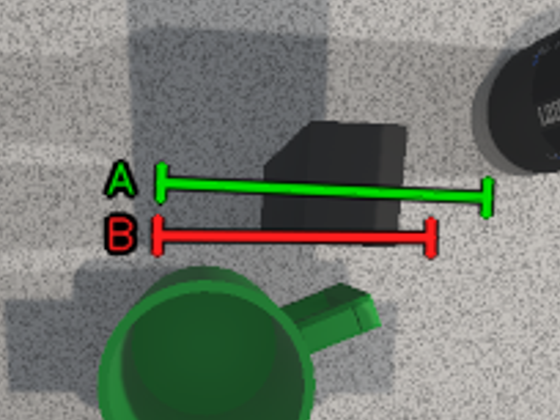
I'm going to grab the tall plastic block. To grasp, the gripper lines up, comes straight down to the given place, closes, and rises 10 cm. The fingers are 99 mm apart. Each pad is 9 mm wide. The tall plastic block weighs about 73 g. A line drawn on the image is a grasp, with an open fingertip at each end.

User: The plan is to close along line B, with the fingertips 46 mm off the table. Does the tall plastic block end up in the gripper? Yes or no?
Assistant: Yes
